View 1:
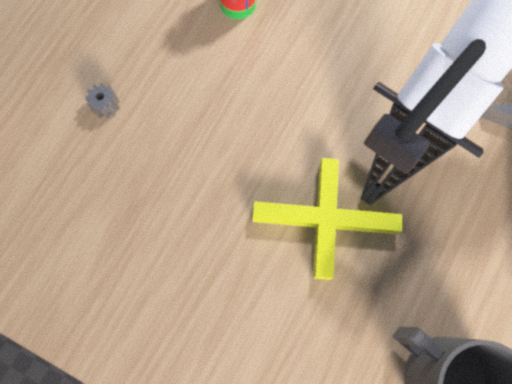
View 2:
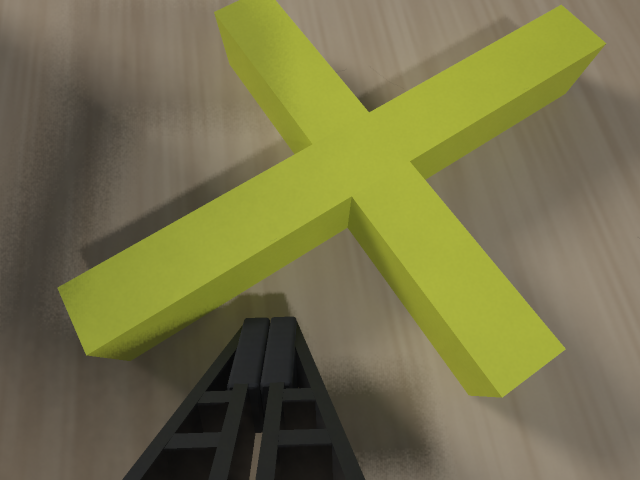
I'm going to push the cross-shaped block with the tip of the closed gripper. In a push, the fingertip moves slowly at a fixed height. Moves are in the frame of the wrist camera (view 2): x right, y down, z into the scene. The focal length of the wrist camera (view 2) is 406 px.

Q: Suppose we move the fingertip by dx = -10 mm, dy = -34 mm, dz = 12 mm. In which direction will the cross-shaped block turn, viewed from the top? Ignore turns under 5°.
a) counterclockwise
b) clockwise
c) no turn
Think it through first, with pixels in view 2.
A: The push goes from (272, 339) to (240, 201).
In view 2, it goes mostly up.
The center of mass is at (357, 173). Projected to the push's height, it's at (356, 180).
The push's line passes left of the center of mass.
Pushing up, left of the center of mass, turns it clockwise.
Answer: b
